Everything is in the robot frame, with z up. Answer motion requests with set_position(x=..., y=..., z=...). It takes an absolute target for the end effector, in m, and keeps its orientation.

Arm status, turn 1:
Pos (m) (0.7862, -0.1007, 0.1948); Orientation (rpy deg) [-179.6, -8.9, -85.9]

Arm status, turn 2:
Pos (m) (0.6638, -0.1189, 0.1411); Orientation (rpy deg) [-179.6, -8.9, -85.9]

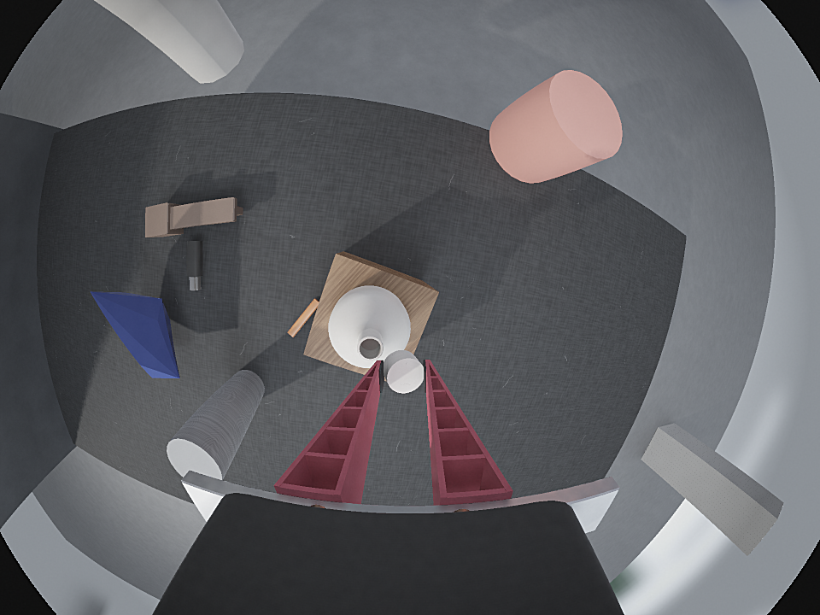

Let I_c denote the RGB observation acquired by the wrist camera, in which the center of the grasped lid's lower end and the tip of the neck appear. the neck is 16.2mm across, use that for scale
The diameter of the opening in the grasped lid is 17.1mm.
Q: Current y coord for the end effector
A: -0.1189
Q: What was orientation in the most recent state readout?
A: [-179.6, -8.9, -85.9]
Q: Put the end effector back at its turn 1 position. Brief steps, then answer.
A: Now at (0.6638, -0.1189, 0.1411)
Move by (0.1224, 0.0182, 0.0537)
x: 0.6638 + 0.1224 = 0.7862
y: -0.1189 + 0.0182 = -0.1007
z: 0.1411 + 0.0537 = 0.1948
Final answer: set_position(x=0.7862, y=-0.1007, z=0.1948)
